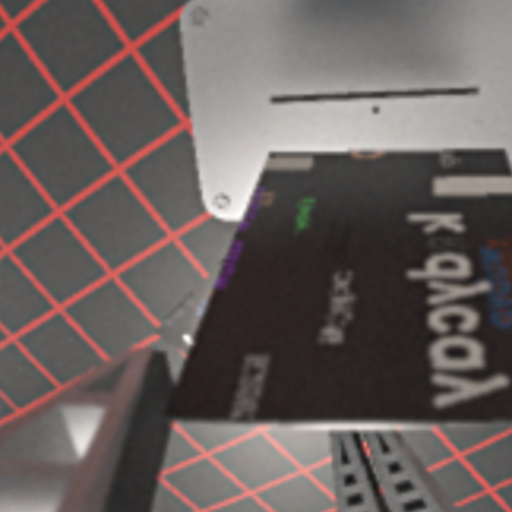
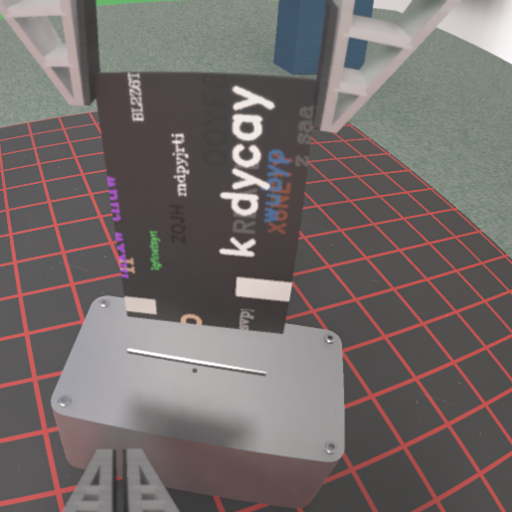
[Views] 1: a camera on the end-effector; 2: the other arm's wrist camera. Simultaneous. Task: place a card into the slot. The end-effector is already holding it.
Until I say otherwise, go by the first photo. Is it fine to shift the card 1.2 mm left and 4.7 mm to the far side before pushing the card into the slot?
Not yet. That move goes the wrong way. Tilt the card's back end 4° right, pivoting on its tip. Shift the card 1.2 mm left and 4.7 mm to the near side. Then guide it straight in.
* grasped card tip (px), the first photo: [386, 151]
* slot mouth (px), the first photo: [375, 95]
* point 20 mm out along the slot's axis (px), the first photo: [378, 122]
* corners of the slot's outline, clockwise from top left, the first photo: [273, 97], [476, 88], [476, 94], [274, 102]
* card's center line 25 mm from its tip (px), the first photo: [384, 201]
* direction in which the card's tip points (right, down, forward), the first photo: [-0.01, -0.40, 0.92]
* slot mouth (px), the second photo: [196, 362]
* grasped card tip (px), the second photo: [204, 324]
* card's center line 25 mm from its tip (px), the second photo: [204, 268]
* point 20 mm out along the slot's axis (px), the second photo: [200, 327]
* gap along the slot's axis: 26.8 mm
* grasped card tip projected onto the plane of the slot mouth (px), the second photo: [198, 372]
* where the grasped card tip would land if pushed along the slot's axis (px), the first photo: [381, 111]
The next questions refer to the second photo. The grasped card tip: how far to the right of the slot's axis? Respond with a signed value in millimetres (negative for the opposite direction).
1.3
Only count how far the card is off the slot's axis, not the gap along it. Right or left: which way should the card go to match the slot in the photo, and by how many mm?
Left, 1.3 mm
